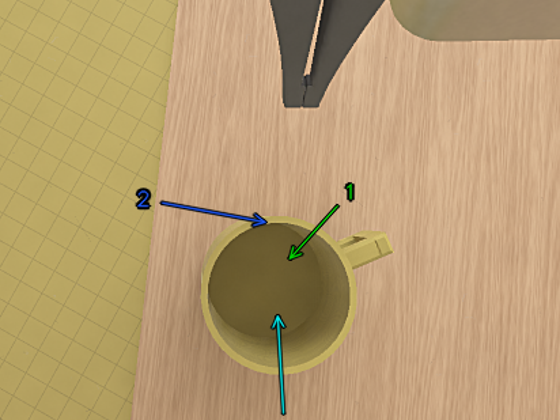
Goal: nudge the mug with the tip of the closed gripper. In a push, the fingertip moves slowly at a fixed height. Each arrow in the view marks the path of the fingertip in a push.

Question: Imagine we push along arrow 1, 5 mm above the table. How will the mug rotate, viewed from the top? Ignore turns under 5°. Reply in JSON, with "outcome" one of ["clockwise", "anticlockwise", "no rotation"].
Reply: {"outcome": "no rotation"}
